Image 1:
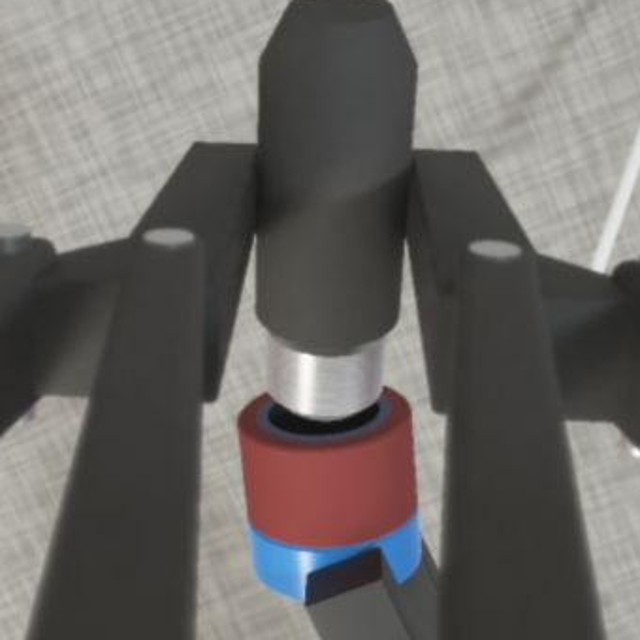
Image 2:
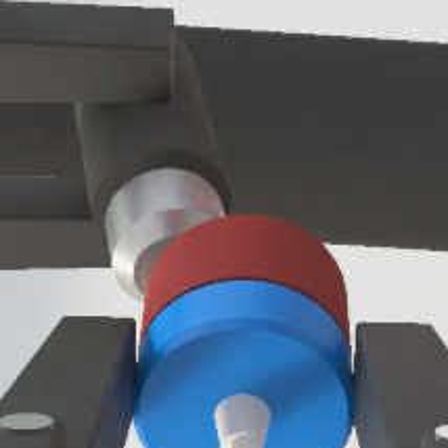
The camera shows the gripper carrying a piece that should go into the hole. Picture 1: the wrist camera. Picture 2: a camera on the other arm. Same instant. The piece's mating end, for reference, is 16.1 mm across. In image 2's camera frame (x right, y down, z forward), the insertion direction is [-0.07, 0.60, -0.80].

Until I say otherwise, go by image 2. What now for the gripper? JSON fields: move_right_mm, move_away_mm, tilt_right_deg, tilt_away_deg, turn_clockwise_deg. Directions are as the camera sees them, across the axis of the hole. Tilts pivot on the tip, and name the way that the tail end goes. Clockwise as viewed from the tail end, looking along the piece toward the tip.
{"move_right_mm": 9.3, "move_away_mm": 0.2, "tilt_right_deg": 11, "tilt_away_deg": 6, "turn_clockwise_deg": 0}
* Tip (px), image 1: [323, 396]
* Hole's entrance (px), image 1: [323, 411]
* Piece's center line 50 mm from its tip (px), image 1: [338, 52]
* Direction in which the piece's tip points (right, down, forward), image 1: [0.00, 0.88, 0.47]
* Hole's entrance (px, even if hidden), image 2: [245, 301]
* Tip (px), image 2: [175, 270]
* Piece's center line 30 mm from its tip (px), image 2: [147, 144]
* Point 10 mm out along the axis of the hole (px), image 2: [246, 261]
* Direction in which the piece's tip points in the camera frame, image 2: [0.11, 0.68, -0.72]
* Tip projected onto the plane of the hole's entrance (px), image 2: [172, 296]
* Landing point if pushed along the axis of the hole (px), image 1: [326, 438]
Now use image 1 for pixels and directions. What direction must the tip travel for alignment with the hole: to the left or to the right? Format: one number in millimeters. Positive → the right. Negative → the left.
-0.1
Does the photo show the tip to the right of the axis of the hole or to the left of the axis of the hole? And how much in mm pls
Right, 0.1 mm
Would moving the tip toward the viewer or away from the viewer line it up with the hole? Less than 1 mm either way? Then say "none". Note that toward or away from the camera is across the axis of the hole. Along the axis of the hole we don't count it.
Away
